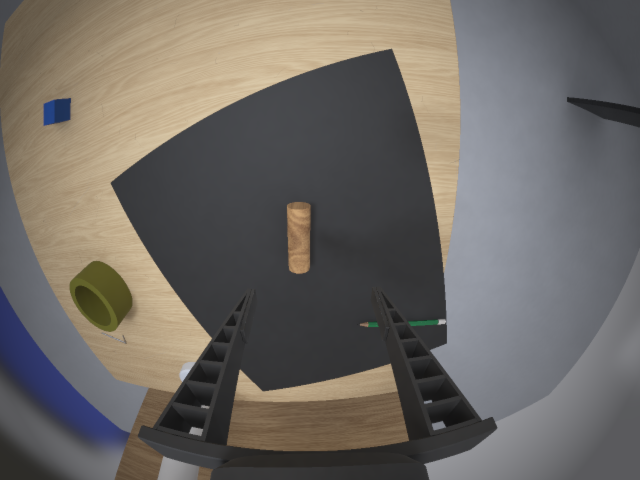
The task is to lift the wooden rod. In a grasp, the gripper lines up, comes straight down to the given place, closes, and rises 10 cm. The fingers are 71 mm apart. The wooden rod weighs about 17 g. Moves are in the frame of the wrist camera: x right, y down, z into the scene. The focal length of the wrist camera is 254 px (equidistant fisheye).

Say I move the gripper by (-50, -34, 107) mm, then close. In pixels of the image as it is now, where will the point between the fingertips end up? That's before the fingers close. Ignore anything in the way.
(268, 239)

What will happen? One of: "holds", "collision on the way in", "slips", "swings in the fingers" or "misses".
collision on the way in

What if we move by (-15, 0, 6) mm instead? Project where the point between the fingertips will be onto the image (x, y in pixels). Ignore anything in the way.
(291, 293)

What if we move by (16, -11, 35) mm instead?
(336, 270)

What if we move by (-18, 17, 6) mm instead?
(286, 319)

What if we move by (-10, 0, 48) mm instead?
(302, 282)
